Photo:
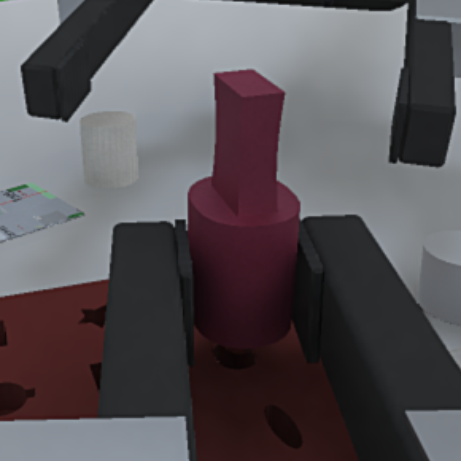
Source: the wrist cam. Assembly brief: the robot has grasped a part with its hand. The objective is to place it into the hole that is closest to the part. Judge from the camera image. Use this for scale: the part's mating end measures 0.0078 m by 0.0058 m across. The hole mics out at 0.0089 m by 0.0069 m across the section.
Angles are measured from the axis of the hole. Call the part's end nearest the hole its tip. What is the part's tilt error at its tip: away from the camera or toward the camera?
The tip is off by 3.4° away from the camera.
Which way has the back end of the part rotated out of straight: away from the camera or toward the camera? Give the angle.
Toward the camera, 3.4°
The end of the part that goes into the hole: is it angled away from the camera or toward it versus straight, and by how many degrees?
Away from the camera, 3.4°
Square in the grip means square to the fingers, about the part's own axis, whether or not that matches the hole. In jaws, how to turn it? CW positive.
+14.6°
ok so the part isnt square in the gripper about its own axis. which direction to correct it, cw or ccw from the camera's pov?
cw
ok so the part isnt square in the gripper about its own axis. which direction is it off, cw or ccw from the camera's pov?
ccw
